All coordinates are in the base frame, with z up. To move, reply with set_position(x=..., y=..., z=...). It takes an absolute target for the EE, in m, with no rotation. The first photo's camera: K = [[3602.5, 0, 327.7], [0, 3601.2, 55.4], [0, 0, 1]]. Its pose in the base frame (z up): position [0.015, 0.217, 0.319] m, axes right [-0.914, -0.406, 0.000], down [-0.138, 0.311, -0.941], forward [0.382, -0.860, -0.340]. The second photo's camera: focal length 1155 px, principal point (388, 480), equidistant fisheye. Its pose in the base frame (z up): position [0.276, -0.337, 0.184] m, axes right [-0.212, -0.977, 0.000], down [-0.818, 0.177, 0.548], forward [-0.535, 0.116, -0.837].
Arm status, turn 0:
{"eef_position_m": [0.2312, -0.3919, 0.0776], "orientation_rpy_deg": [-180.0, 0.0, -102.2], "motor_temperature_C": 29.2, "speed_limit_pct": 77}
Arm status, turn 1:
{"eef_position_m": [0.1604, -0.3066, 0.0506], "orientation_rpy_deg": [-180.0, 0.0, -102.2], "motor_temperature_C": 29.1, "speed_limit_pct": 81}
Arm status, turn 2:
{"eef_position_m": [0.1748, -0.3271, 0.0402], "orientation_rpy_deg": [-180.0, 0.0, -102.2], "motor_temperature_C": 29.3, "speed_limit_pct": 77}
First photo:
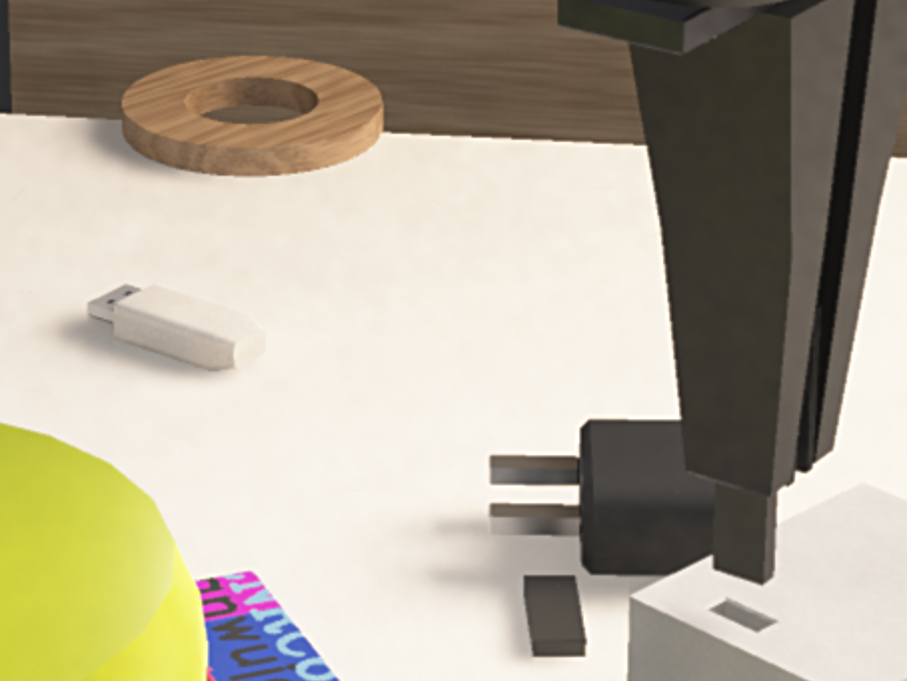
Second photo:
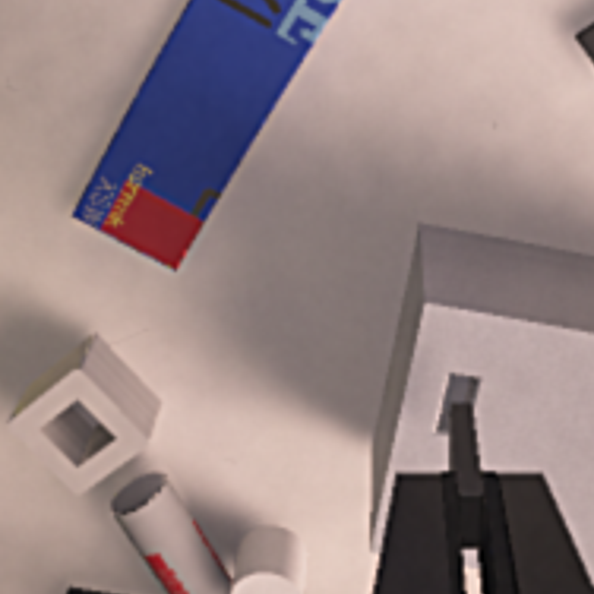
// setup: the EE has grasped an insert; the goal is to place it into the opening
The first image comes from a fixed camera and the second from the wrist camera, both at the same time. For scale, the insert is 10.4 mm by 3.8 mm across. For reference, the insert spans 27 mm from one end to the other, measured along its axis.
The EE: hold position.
set_position(x=0.1748, y=-0.3271, z=0.0402)
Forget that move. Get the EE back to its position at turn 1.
set_position(x=0.1604, y=-0.3066, z=0.0506)
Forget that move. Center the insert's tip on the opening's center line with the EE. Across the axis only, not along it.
set_position(x=0.1748, y=-0.3270, z=0.0402)
